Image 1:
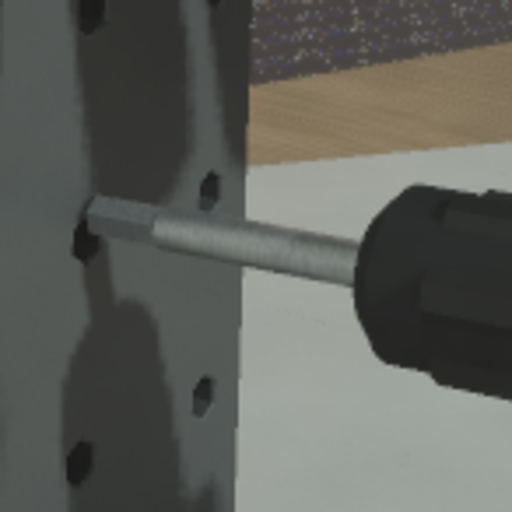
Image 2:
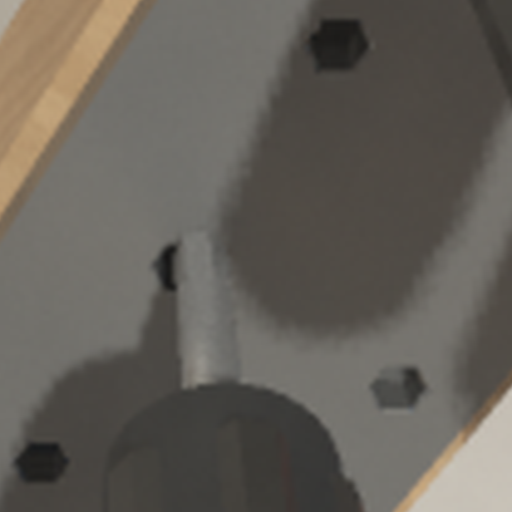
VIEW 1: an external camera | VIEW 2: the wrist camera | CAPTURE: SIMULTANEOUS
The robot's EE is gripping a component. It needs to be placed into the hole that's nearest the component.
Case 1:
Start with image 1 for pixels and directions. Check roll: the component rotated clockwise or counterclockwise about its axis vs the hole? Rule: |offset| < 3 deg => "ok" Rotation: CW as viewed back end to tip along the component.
counterclockwise
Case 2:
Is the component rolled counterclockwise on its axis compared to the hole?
yes
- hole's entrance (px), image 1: [87, 239]
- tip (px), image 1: [96, 214]
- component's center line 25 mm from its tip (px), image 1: [275, 248]
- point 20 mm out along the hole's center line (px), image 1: [226, 268]
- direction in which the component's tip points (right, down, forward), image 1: [-0.89, -0.07, 0.46]
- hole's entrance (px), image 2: [181, 269]
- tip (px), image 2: [200, 250]
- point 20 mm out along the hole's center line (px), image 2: [185, 368]
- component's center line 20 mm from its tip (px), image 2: [209, 351]
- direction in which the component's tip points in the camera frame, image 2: [0.00, -0.54, 0.84]
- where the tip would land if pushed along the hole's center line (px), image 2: [199, 245]
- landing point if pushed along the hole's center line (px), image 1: [89, 212]
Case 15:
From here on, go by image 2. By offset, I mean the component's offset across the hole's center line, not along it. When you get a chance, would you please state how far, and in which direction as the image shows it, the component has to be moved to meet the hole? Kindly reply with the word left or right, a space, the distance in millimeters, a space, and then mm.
left 2.0 mm
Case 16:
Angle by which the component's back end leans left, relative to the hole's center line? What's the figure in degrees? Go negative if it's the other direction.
-1
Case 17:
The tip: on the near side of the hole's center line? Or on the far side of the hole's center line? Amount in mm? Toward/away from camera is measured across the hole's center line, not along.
near side, 2.5 mm
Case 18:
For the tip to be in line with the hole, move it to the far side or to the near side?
far side
